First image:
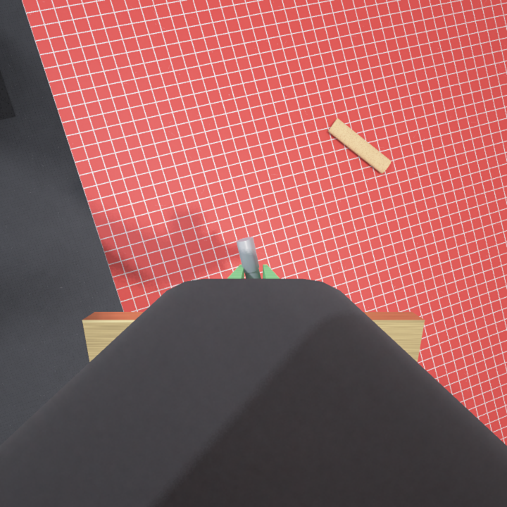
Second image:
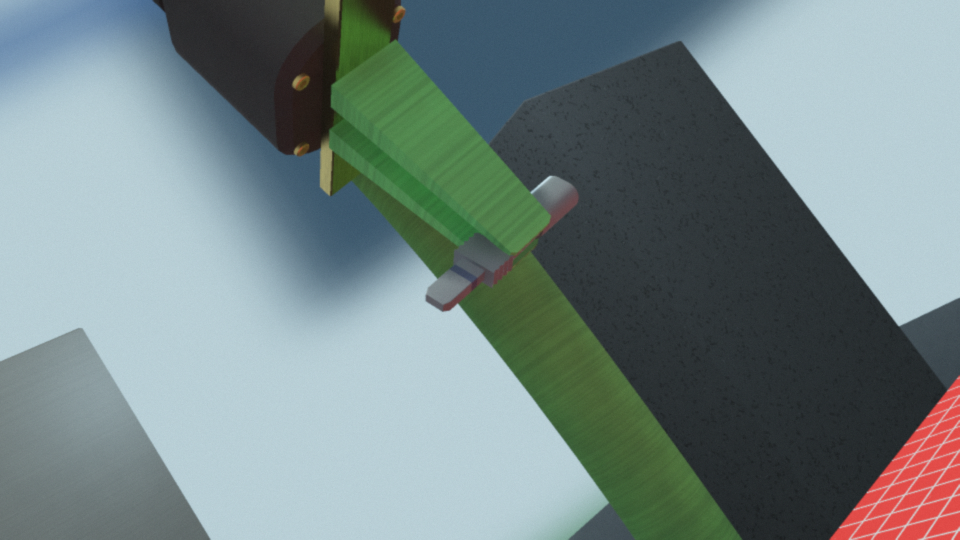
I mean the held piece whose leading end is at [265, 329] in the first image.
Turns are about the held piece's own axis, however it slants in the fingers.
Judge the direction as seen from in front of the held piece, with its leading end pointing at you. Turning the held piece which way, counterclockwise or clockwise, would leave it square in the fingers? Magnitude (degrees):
17.9° clockwise

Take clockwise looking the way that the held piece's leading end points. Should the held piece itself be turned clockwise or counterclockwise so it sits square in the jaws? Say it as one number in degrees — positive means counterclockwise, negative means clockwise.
17.9
